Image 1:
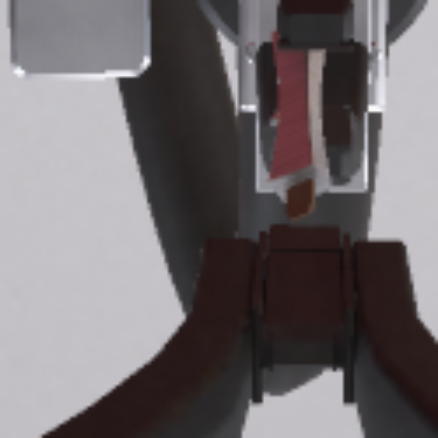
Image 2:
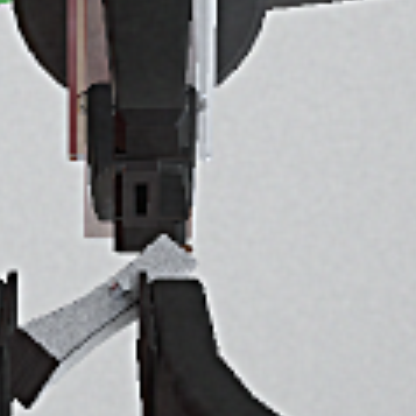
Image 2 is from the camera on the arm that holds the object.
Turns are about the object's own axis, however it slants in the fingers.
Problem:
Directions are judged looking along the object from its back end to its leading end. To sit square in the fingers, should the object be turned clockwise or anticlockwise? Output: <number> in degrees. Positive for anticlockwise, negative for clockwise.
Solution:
31
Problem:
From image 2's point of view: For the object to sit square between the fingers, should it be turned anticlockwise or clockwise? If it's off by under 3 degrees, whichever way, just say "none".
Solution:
anticlockwise
